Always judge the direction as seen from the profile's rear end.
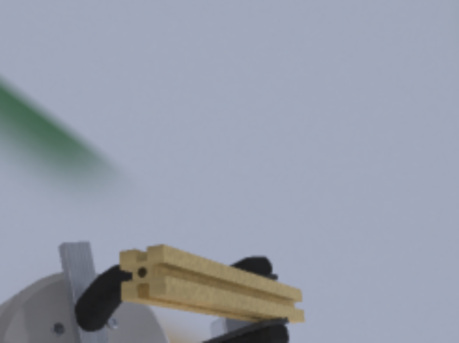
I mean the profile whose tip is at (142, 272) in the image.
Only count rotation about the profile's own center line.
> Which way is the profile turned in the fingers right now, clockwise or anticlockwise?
anticlockwise

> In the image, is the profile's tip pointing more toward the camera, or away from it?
toward
